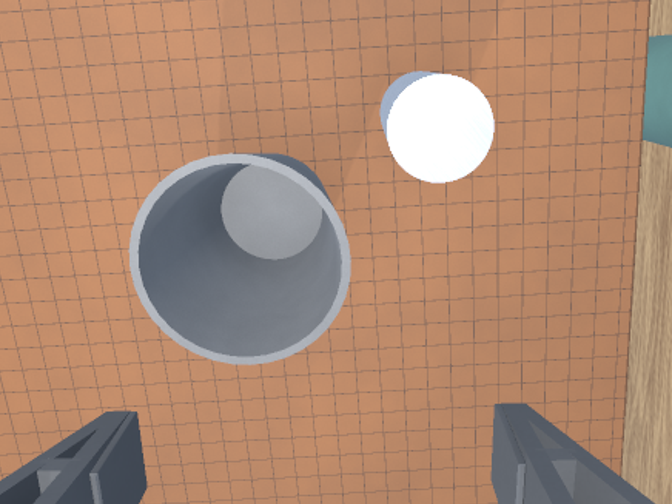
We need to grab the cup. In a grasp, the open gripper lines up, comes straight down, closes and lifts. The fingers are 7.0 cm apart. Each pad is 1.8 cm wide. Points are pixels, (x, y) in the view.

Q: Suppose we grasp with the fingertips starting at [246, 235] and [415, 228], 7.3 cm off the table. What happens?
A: It's held firmly, and lifts cleanly.
